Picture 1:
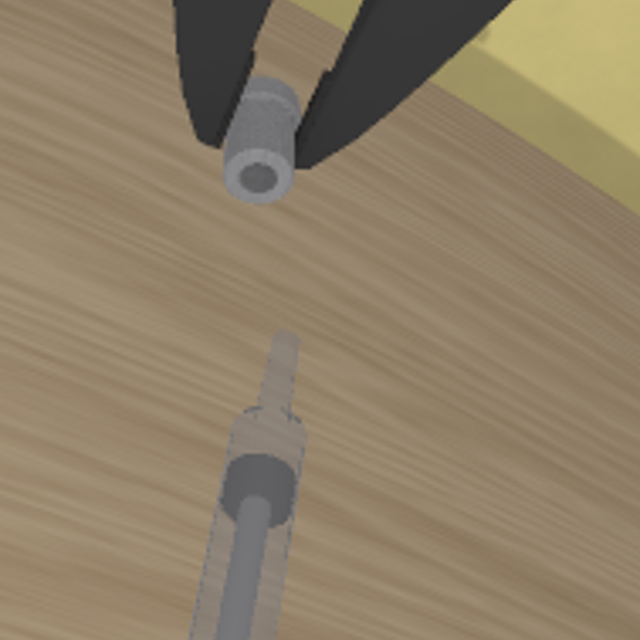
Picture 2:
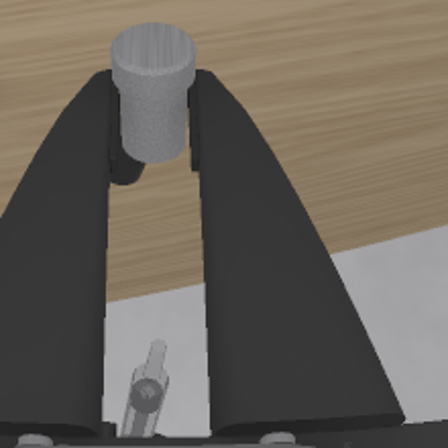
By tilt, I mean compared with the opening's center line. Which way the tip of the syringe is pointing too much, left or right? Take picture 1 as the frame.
It points too much to the right.

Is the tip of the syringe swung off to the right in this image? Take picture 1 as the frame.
Yes.

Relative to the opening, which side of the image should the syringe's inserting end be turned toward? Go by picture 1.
Left

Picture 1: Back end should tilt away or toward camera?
away

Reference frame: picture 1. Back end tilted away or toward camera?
toward

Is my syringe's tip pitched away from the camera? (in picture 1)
Yes.

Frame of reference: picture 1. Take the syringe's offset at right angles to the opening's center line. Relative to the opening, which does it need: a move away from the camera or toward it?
away

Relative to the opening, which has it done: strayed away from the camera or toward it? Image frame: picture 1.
toward

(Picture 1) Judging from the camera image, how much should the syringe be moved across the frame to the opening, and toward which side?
6.0 mm toward the left

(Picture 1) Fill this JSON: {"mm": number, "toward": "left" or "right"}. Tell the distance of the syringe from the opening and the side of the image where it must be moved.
{"mm": 6.0, "toward": "left"}
